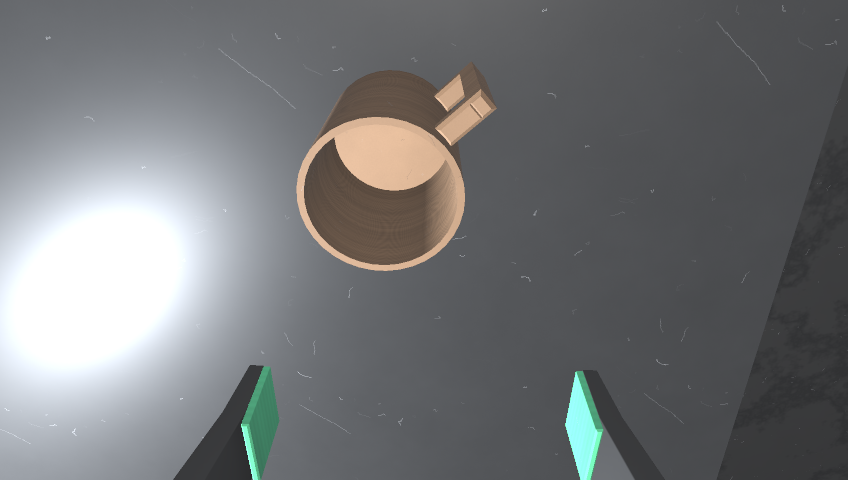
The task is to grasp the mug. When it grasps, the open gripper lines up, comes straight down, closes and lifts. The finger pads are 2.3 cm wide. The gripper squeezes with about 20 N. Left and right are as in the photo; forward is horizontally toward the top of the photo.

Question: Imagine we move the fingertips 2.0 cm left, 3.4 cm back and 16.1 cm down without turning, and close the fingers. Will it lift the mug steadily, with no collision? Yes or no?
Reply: No

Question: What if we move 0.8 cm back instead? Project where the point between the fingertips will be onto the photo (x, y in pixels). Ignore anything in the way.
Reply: (422, 415)
